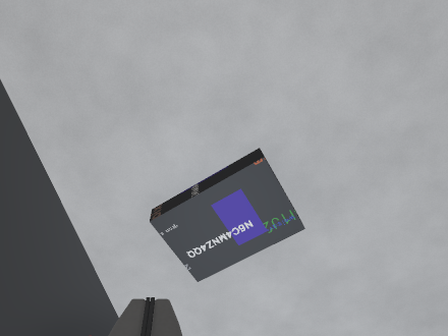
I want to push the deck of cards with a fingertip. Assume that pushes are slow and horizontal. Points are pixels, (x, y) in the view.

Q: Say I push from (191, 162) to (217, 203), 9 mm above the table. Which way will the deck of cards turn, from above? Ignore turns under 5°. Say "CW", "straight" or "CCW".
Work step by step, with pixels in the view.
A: In the view, it goes mostly down.
The center of mass is at (226, 218).
The push's line passes through the center of mass.
Pushing down, through the center of mass, slides it with almost no turn.
Answer: straight
